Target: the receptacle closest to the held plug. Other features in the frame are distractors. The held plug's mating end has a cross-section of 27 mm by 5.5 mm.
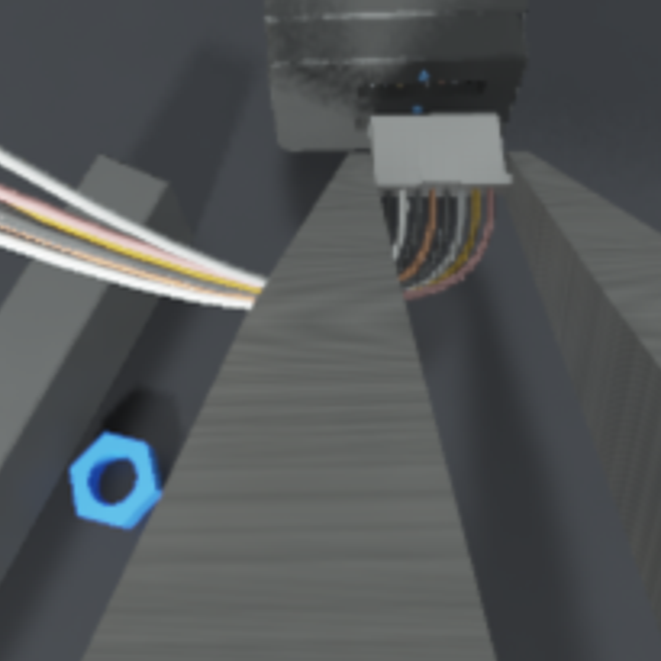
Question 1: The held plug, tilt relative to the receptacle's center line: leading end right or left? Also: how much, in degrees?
0 deg
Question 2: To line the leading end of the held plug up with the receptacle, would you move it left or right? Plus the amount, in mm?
Left, 1.9 mm
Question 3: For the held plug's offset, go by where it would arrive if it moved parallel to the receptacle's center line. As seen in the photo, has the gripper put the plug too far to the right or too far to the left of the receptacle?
It has put it too far to the right.
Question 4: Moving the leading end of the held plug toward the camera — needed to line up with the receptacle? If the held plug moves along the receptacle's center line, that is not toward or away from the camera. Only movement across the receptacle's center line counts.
Yes
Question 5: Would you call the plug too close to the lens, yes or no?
No
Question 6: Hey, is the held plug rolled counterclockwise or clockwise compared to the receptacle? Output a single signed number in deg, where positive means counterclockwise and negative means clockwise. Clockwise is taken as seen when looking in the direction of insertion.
-2
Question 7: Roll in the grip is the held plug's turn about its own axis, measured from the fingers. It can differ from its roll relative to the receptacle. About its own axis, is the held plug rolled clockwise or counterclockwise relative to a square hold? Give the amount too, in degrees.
0 deg
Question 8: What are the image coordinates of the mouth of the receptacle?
(420, 89)
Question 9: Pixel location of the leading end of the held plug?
(432, 120)
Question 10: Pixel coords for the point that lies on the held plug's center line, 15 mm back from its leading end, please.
(438, 184)
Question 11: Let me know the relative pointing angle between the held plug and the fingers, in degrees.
37 deg
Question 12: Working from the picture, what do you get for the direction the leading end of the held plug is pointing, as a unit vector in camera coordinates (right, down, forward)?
[-0.02, -0.89, 0.45]
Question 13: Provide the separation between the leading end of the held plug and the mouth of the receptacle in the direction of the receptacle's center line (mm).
6.4 mm
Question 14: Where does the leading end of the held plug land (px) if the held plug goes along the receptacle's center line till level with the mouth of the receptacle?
(430, 95)
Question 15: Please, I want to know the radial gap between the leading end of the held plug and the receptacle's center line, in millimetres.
3.3 mm
